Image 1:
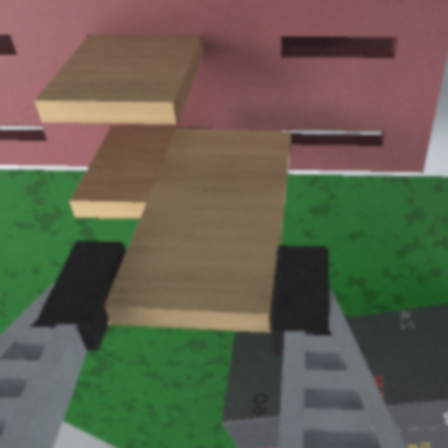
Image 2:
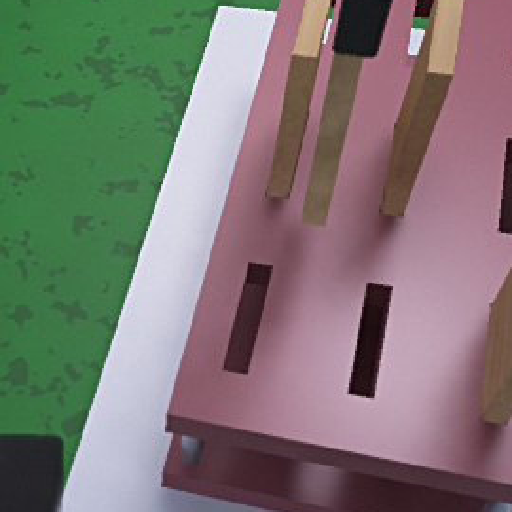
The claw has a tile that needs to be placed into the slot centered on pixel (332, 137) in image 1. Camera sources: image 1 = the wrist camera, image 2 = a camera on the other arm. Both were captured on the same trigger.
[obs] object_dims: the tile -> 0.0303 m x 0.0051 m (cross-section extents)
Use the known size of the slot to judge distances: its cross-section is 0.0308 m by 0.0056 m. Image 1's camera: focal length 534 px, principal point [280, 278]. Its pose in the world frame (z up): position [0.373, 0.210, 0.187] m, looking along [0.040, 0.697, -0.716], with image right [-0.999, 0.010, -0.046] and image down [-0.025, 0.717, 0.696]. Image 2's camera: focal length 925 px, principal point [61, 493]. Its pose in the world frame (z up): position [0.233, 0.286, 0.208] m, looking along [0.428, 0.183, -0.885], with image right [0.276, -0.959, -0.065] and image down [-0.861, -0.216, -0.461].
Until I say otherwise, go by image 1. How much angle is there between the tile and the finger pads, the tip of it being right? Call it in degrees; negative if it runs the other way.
2
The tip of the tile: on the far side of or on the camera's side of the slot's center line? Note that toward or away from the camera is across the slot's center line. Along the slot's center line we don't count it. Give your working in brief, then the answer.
Image 1: tip at [234, 138], slot at [332, 137]
Image 2: tip at [323, 174], slot at [248, 316]
Let g be the gap along the axis, d the offset away from image 1's camera, and s the offset to the right in image 1
s ≈ -27.7 mm
In image 1 it looks -1.7 mm out along the axis: 0.49 g + 0.86 d + 0.15 s = -1.7
In image 2 it looks 31.7 mm out along the axis: 0.63 g + 0.09 d - 0.77 s = 31.7
Solving: g = 17.5 mm, d = -7.1 mm
So: camera's side
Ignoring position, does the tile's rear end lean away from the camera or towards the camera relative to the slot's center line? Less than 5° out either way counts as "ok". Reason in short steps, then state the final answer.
Tip at [234, 138]
50 mm back along its center line: [200, 269]
If it were straight, that would be at [207, 265]
The difference has a component of 4.3 px away from the camera
At about 3.64 px/mm, that's 4.3 / 3.64 = 1.2 mm
Its rear end leans asin(1.2 / 50) = 1° that way, so its tip points towards the camera
So: ok
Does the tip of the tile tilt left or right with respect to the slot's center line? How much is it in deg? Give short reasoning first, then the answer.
Tip at [234, 138]
50 mm back along its center line: [200, 269]
If it were straight, that would be at [207, 265]
The difference has a component of 6.5 px left
At about 4.99 px/mm, that's 6.5 / 4.99 = 1.3 mm
Its rear end leans asin(1.3 / 50) = 1° that way, so its tip points right
So: right, 1°
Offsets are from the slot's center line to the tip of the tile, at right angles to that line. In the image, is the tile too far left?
Yes
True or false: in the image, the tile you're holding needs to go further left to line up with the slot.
False
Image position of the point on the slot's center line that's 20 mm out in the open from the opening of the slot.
[334, 174]
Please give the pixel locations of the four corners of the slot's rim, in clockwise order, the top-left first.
[281, 128], [385, 129], [383, 146], [281, 144]
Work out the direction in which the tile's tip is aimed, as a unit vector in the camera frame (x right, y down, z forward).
[0.07, -0.71, 0.70]
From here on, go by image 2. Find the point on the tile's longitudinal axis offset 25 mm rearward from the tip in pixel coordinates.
[345, 72]
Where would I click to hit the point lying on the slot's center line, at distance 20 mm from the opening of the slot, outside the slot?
[259, 253]
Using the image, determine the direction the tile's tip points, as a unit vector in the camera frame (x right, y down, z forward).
[0.08, 0.49, 0.87]
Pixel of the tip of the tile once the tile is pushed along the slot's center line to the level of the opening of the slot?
[309, 232]
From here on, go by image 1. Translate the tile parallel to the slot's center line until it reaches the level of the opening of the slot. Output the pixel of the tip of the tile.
[240, 107]
